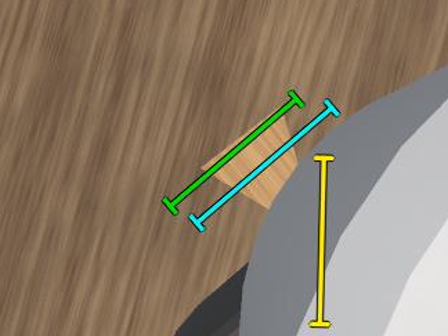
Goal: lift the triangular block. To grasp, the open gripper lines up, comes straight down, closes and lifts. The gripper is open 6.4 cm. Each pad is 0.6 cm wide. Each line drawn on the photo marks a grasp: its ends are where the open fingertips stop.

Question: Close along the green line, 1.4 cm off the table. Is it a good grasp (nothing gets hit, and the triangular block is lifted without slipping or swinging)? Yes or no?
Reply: Yes
